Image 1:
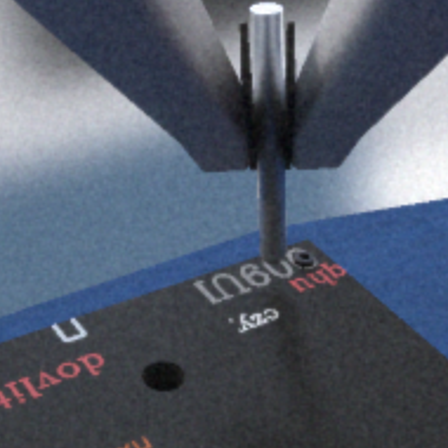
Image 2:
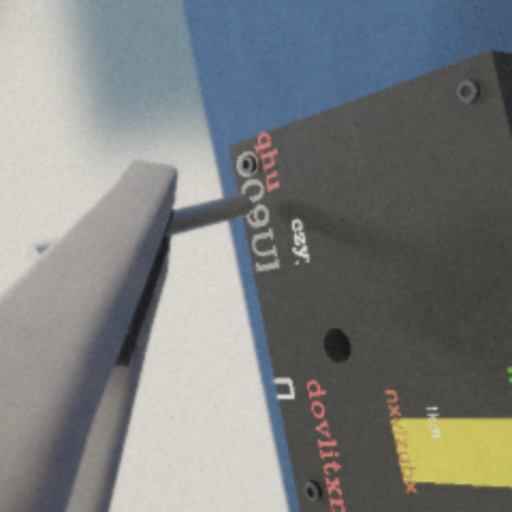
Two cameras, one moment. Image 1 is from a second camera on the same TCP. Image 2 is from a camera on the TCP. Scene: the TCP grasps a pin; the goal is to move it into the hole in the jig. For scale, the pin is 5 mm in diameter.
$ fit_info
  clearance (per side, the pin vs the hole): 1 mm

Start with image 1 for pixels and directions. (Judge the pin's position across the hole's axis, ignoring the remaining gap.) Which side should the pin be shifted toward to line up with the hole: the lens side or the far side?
the lens side
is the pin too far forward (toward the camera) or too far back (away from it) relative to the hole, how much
too far back, 30 mm
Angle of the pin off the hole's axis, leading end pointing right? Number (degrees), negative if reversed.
9
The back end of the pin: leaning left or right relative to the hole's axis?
Left
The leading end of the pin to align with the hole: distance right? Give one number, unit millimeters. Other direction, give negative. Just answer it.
-17
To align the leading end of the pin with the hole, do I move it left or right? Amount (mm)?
Left, 17 mm
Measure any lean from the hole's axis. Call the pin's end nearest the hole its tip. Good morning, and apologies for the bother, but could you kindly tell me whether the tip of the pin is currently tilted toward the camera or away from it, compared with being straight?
Toward
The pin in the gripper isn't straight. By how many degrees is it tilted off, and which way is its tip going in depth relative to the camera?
3°, tip toward the camera
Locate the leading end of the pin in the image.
(273, 262)
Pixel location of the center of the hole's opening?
(163, 376)
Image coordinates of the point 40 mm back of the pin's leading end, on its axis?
(267, 51)
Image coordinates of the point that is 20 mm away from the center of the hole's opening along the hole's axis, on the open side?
(169, 279)
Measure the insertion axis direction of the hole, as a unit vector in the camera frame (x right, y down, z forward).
[-0.13, 0.75, 0.65]
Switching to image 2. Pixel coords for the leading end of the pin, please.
(249, 203)
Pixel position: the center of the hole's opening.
(337, 345)
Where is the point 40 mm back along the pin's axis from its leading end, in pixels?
(70, 248)
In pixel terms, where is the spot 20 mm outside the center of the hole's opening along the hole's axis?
(266, 371)
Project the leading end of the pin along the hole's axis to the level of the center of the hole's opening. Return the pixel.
(259, 202)
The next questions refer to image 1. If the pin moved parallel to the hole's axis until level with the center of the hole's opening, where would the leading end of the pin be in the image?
(271, 275)
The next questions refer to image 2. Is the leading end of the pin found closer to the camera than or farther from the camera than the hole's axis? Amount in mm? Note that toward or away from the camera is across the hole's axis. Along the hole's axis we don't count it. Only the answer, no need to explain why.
Farther, 12 mm
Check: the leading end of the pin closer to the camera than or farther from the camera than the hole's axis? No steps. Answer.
Farther
